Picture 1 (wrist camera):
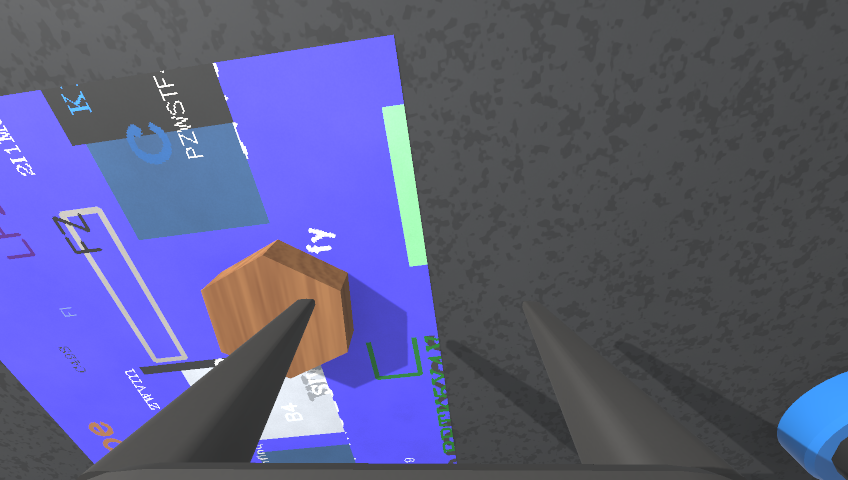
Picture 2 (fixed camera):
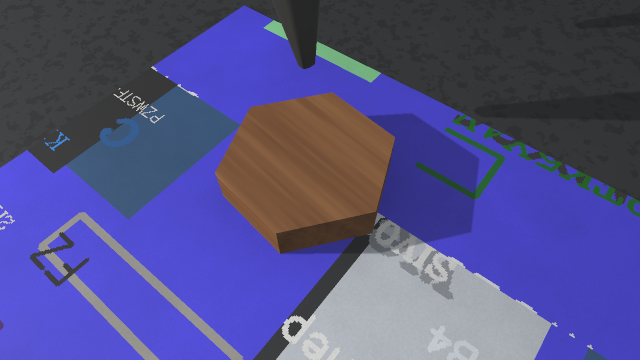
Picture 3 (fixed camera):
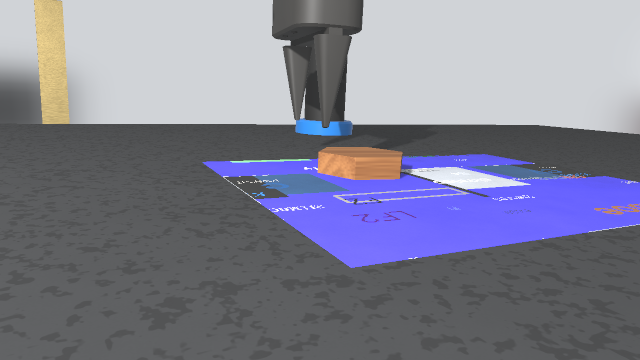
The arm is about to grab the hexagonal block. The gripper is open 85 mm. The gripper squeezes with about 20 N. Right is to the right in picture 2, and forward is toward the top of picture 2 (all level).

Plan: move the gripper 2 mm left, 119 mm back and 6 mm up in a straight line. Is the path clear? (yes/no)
yes
